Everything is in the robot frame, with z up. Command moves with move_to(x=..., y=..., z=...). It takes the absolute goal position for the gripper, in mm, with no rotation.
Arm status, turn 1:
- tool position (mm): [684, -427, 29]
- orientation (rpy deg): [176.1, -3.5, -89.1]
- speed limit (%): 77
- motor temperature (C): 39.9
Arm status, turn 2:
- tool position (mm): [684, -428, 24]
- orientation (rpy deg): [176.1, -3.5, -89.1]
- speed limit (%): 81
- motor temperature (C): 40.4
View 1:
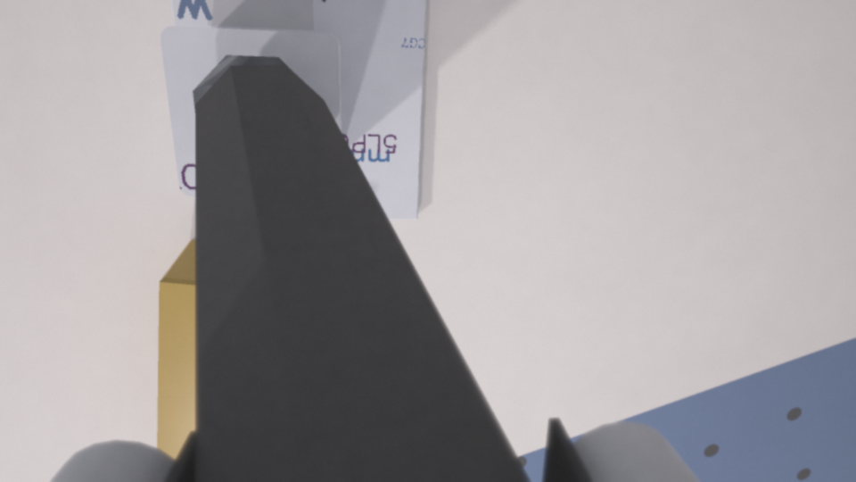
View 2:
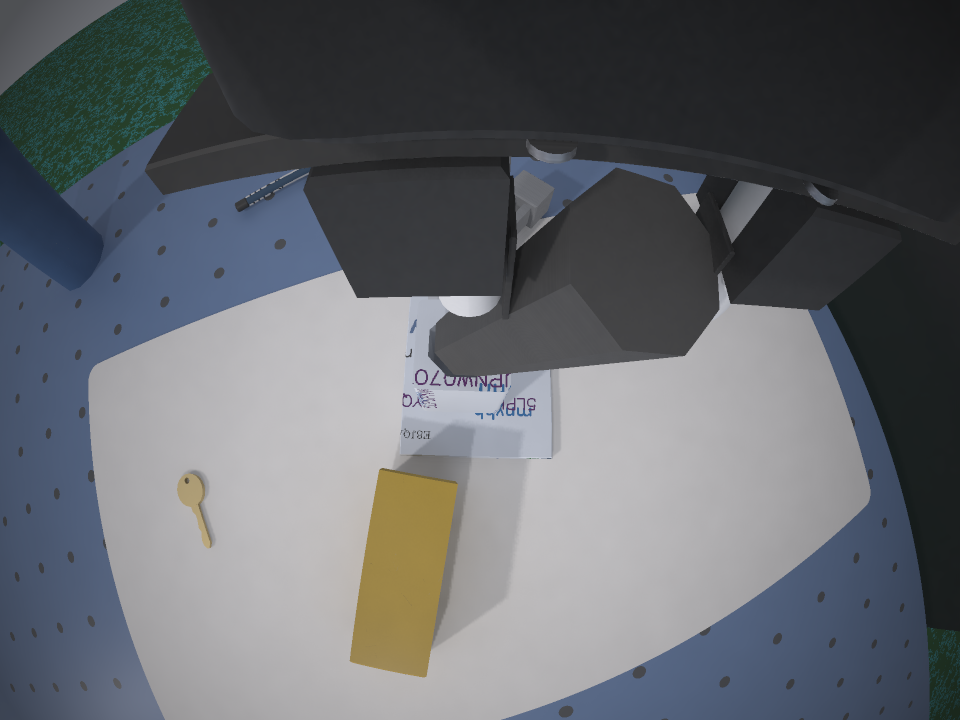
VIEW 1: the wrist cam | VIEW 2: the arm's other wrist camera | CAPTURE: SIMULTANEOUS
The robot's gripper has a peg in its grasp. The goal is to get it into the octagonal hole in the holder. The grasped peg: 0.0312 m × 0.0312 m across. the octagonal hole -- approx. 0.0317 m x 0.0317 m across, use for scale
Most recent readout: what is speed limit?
81%
